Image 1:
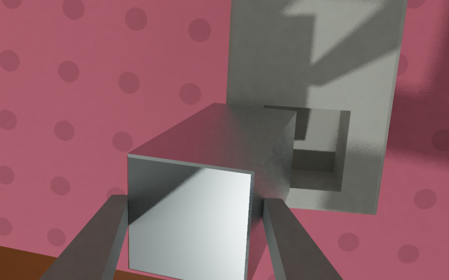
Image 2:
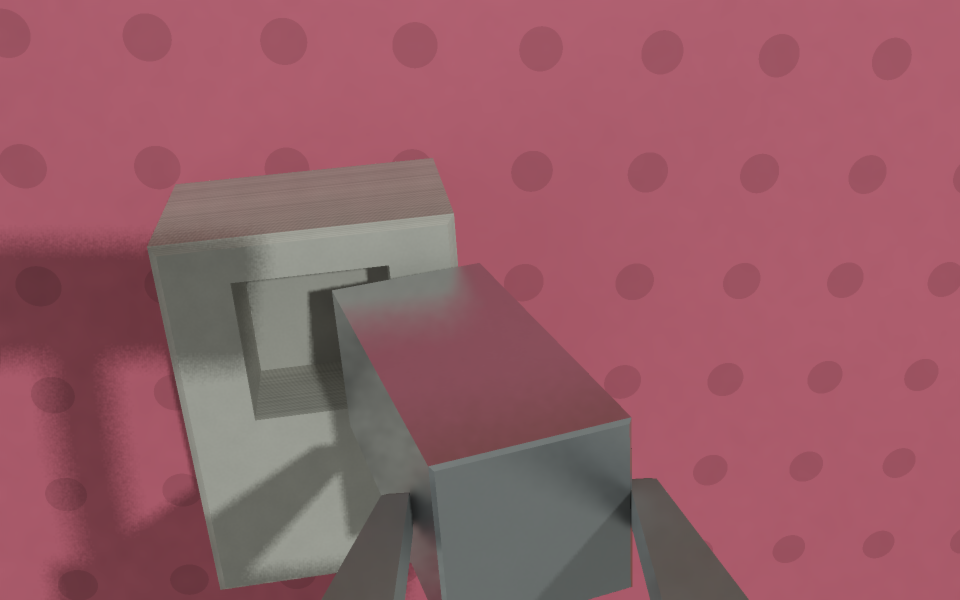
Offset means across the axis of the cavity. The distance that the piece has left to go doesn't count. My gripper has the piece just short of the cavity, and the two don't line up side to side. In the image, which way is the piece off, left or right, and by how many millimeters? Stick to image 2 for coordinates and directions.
Right, 23 mm

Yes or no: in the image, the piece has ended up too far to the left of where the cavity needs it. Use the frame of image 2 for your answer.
No

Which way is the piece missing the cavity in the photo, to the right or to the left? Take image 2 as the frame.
It's missing it to the right.

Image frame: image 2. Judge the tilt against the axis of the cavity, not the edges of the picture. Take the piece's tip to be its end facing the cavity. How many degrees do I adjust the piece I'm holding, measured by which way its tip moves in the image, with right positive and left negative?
10.6°

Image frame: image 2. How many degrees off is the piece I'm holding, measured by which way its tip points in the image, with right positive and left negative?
-10.6°

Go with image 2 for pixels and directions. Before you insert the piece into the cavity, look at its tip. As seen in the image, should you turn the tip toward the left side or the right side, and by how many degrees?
The right side, 10.6 degrees
